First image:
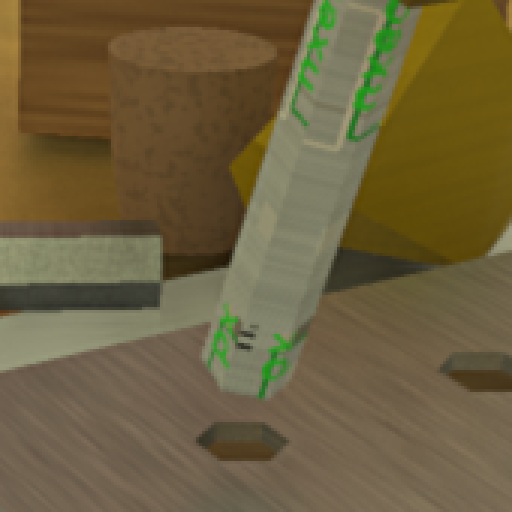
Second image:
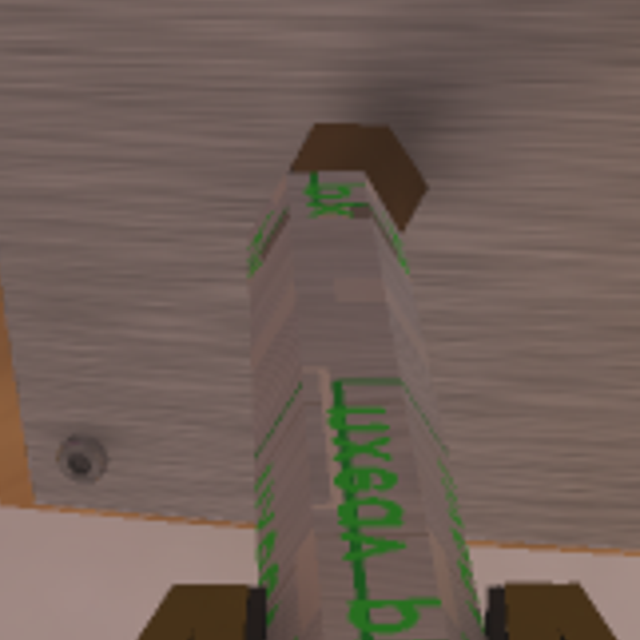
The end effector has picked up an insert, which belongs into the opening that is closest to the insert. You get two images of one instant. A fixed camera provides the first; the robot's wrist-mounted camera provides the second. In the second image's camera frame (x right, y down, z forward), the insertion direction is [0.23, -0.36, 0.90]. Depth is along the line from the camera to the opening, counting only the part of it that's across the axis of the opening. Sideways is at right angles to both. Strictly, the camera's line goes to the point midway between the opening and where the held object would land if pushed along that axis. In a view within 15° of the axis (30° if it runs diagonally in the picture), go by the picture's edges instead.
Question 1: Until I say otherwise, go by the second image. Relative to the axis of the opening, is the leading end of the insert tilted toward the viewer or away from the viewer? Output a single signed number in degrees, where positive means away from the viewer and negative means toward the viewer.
12.6

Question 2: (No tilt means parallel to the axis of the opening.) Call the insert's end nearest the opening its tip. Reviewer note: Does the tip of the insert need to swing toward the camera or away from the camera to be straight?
The tip needs to swing 12.6° toward the camera.

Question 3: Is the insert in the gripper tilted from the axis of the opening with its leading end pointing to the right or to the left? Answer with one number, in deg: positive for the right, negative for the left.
-12.5

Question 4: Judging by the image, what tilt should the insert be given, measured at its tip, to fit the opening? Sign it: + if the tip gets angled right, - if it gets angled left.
12.5°

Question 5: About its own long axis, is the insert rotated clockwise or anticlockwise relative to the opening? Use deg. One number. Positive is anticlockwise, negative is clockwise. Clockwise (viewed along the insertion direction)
-3.9
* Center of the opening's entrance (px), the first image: (242, 440)
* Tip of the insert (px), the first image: (245, 370)
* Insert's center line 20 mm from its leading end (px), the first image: (292, 229)
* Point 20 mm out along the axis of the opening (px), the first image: (249, 280)
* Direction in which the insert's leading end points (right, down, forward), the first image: [-0.26, 0.86, 0.44]
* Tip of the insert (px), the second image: (324, 233)
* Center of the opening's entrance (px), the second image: (355, 184)
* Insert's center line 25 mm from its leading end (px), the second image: (341, 379)
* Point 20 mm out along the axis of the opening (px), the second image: (283, 305)
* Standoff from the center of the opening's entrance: 9 mm
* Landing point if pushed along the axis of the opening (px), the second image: (353, 183)
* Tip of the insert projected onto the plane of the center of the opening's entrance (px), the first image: (242, 440)

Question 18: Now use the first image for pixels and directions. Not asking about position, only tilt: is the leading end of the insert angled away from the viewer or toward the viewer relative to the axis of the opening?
Away

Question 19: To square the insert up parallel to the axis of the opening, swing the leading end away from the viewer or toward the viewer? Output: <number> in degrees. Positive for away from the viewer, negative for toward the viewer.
-12.0
